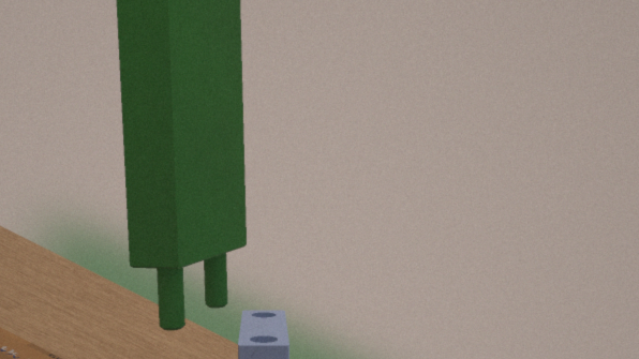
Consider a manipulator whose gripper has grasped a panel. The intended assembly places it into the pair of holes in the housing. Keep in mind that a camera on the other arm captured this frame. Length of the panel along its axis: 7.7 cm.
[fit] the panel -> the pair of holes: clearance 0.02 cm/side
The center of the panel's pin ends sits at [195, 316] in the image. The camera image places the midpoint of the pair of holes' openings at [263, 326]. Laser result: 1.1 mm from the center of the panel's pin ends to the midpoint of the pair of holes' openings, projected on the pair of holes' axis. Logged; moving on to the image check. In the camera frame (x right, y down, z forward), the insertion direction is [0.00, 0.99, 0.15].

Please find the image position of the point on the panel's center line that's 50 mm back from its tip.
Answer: [186, 51]
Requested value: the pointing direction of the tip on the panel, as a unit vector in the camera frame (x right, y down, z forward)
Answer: [0.02, 0.99, 0.15]
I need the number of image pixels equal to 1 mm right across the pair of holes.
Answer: 5.2
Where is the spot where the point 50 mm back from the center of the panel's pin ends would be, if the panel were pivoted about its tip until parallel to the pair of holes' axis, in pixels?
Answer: [192, 51]
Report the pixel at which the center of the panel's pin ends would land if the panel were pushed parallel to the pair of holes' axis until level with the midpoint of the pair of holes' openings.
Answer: [196, 322]
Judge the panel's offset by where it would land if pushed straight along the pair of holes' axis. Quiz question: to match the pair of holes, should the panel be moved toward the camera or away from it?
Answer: Toward it
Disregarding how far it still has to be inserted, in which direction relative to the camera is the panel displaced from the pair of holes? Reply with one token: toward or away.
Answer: away
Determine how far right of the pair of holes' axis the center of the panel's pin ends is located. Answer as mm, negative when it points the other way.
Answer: -13.0
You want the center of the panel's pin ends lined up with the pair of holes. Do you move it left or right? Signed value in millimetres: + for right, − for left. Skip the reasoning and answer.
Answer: +13.0
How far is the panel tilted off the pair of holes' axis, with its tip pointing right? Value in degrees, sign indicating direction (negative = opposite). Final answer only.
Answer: +1
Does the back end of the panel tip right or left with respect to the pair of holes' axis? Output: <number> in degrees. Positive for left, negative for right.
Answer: +1
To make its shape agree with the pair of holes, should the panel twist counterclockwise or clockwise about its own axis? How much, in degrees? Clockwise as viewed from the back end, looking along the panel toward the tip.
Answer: counterclockwise, 20 degrees
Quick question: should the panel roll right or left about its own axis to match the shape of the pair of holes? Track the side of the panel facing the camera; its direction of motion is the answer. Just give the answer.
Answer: right
